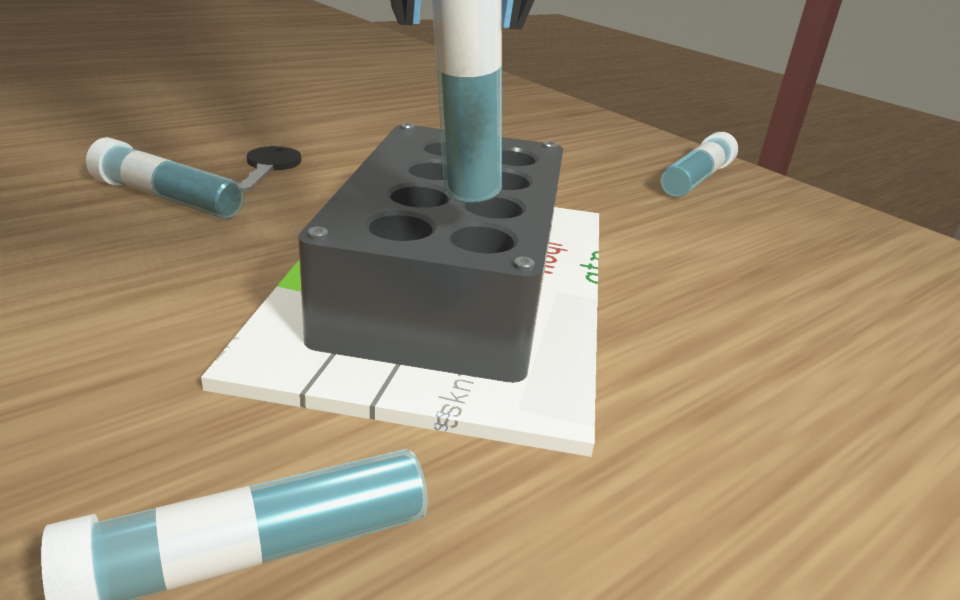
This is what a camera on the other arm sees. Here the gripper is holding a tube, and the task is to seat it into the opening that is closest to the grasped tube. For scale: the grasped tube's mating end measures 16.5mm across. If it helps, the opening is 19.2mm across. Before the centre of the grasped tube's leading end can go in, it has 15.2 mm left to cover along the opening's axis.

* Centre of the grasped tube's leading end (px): [472, 189]
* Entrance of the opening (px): [482, 236]
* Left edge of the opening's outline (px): [450, 233]
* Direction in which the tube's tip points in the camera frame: [0.02, 0.77, 0.64]
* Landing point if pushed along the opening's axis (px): [468, 237]
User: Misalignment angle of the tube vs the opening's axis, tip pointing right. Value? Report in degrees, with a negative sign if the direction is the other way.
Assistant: 5.7
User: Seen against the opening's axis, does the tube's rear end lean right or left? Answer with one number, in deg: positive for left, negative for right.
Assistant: 5.7
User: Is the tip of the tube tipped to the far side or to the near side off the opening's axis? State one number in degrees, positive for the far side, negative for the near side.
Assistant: 9.6
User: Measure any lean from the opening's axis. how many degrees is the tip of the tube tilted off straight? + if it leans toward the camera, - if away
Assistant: -9.6°
